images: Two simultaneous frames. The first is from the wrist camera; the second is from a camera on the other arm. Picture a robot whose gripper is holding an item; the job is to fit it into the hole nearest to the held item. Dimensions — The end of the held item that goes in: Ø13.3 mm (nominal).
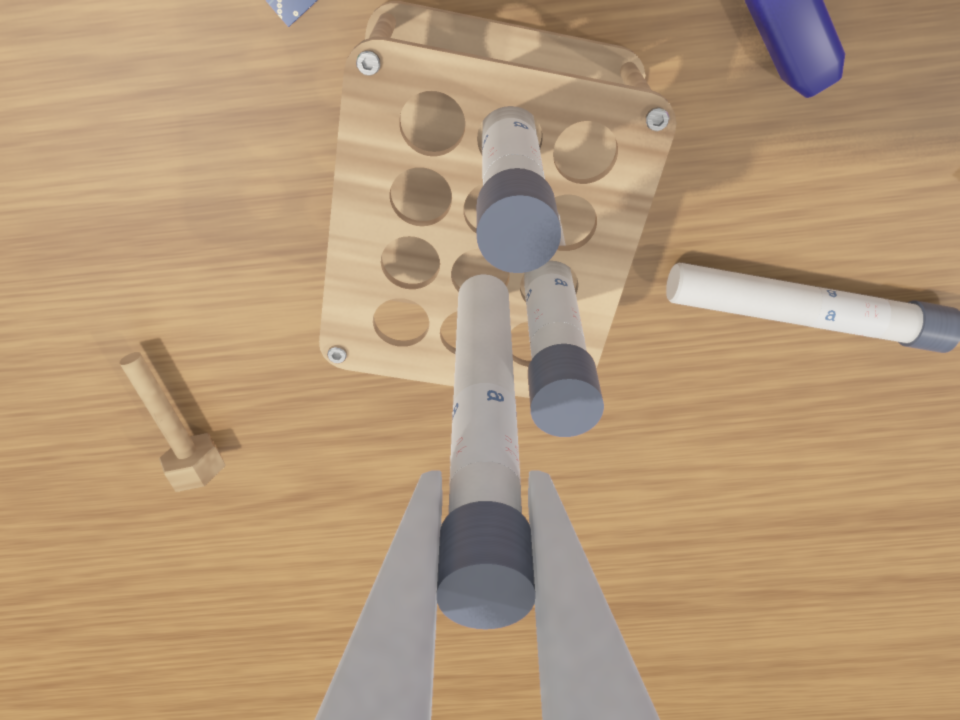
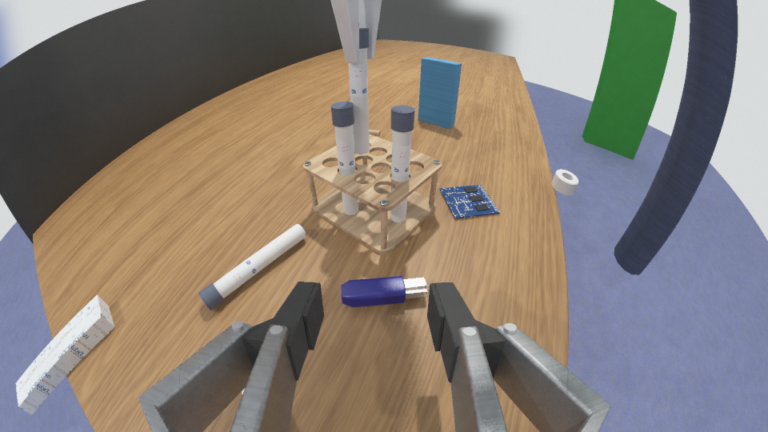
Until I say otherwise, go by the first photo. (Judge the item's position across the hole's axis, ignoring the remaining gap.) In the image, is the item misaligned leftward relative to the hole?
No
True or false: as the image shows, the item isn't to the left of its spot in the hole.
True
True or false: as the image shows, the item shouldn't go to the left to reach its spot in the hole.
False
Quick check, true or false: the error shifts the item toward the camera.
False
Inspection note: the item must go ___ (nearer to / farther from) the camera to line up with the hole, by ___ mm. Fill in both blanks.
Nearer to, 1.0 mm
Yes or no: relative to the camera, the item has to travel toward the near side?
Yes
